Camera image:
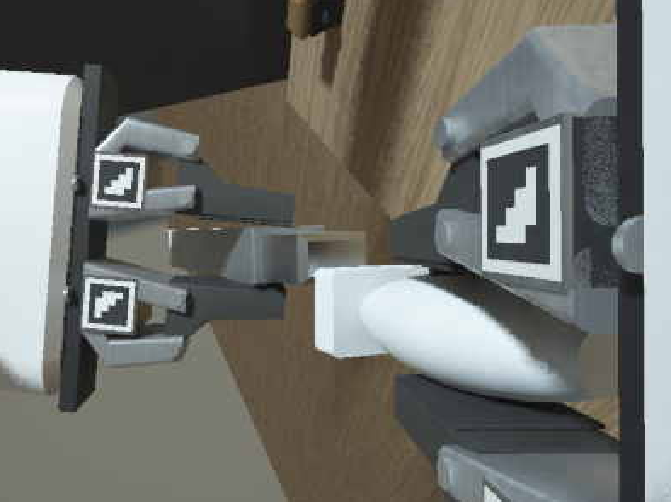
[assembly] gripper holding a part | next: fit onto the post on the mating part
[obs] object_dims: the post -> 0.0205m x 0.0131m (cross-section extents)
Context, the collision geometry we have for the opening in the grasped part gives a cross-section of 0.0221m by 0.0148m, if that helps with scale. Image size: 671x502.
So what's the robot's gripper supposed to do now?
Move the part 11 mm up in the image and 9 mm closer to the camera. Then slide it straight on.
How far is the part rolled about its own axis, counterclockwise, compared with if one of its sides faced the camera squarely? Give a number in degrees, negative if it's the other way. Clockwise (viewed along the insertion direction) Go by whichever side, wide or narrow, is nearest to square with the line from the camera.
14
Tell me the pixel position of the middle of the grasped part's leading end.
(362, 306)
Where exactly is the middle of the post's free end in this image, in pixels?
(337, 258)
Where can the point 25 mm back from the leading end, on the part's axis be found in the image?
(430, 321)
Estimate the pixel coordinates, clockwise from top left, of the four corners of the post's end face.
(307, 241), (364, 238), (365, 273), (309, 277)
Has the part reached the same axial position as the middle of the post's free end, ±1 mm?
yes
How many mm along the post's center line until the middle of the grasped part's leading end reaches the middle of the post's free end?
0 mm
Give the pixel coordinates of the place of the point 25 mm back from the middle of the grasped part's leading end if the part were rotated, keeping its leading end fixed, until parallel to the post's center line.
(430, 321)
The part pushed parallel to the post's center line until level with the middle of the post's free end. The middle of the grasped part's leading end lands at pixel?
(362, 306)
